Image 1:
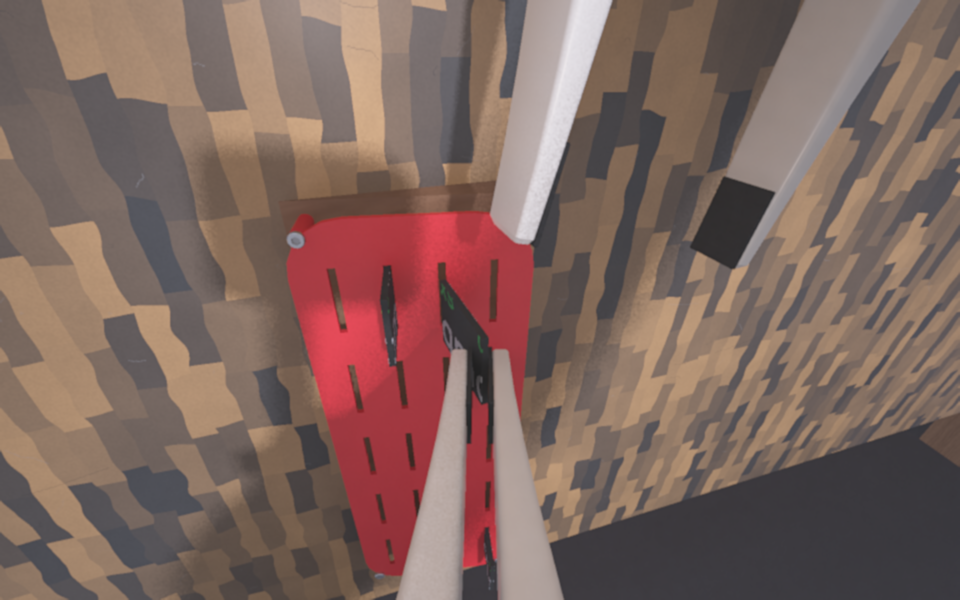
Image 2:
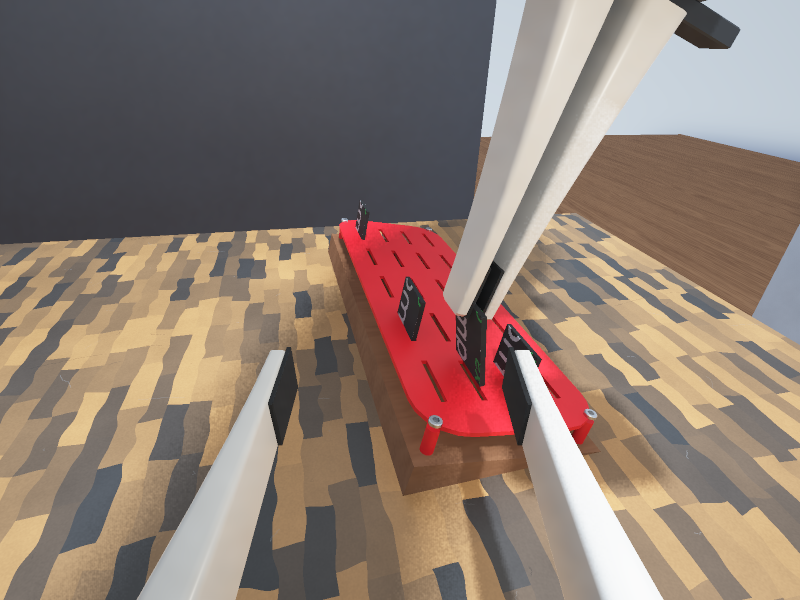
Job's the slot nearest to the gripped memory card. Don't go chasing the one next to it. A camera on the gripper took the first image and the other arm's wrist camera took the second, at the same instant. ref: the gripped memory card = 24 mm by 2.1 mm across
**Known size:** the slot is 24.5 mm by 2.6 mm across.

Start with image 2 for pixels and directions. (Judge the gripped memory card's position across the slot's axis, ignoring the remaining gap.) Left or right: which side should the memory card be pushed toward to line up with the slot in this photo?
right
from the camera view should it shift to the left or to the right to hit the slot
to the right
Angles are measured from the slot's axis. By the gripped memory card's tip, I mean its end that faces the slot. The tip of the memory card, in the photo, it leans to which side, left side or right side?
right
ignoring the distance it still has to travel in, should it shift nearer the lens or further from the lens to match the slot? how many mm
nearer the lens, 3.5 mm
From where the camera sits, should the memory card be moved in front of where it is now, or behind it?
in front
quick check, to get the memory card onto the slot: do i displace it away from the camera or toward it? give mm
toward the camera, 3.5 mm
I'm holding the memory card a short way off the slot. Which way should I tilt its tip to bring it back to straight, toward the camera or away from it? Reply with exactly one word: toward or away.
toward
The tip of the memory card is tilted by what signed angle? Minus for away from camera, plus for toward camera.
-10°
